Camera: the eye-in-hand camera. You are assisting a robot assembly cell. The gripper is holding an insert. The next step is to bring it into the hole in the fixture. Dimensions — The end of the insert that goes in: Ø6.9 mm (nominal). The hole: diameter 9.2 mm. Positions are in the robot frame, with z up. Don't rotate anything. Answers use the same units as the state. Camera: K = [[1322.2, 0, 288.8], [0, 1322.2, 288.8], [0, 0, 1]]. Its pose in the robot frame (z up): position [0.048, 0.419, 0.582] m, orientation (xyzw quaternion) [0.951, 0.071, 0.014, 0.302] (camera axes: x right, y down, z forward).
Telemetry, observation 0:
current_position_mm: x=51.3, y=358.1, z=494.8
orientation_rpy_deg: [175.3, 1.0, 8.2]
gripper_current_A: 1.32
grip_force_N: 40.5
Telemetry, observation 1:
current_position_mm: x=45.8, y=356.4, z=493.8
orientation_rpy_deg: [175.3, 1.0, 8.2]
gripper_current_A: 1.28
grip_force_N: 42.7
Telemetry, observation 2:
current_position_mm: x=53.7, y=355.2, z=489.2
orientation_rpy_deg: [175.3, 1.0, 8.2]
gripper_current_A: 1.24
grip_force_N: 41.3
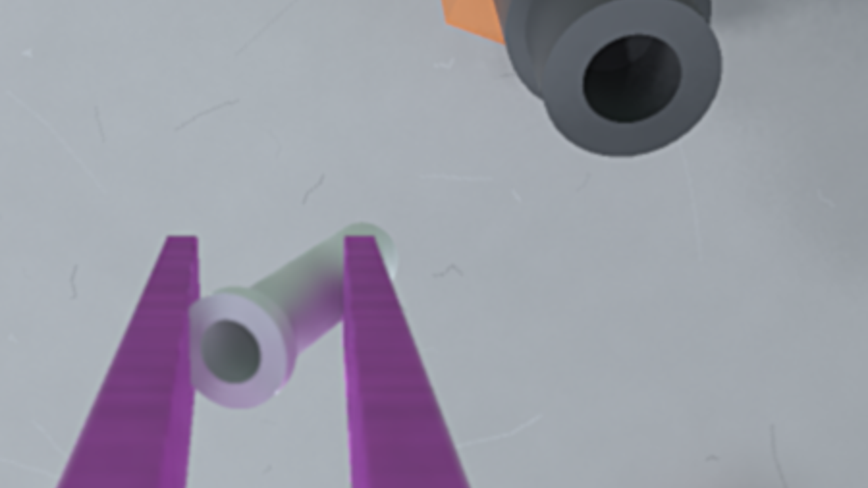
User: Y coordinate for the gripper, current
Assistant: 355.2 mm
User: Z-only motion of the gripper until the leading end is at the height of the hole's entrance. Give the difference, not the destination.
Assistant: x=0.0, y=0.0, z=-7.7
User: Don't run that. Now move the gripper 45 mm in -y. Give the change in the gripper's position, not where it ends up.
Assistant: x=0.0, y=-45.0, z=0.0
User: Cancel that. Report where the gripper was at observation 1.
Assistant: x=45.8, y=356.4, z=493.8
